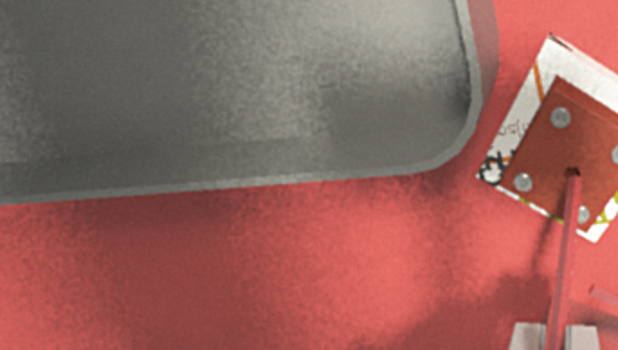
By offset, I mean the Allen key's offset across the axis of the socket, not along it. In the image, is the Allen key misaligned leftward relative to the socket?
No
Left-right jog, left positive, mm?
1 mm
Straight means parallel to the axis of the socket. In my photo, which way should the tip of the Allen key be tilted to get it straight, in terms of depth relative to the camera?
Away from the camera
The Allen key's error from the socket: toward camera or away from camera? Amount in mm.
Toward camera, 1 mm.
